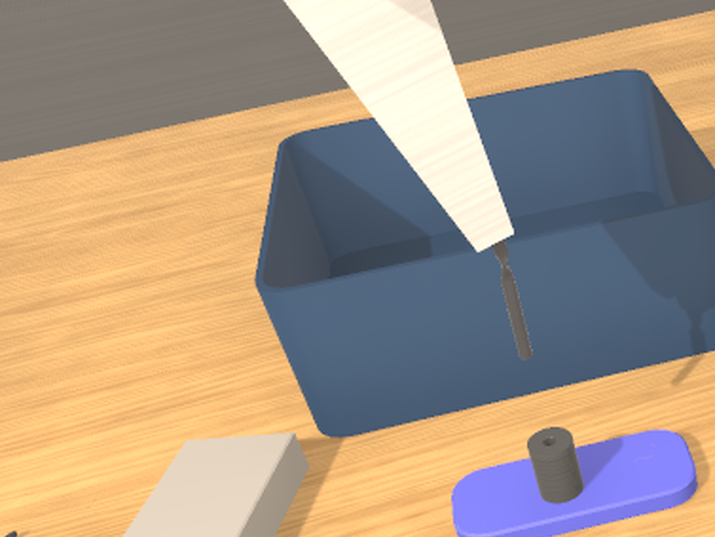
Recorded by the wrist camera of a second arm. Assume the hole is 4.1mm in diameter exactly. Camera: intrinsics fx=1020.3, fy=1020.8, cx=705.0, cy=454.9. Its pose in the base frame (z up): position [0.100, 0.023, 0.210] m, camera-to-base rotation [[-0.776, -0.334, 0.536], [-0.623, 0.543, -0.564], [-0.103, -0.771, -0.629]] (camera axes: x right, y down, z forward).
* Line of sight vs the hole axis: 53.4°
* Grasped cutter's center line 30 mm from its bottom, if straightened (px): (501, 261)

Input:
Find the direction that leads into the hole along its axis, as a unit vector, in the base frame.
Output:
[0.00, 0.00, -1.00]
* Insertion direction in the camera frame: [0.10, 0.77, 0.63]

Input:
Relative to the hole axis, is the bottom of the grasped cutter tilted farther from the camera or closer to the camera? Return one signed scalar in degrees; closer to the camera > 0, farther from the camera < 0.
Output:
2.4
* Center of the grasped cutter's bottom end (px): (526, 356)
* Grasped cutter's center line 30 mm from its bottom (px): (502, 258)

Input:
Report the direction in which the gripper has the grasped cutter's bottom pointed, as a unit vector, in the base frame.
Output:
[-0.03, 0.03, -1.00]
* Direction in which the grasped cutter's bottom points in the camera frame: [0.10, 0.80, 0.59]

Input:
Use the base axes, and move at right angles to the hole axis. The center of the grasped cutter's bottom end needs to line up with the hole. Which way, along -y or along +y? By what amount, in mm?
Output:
-y, 0.4 mm
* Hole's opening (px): (549, 441)
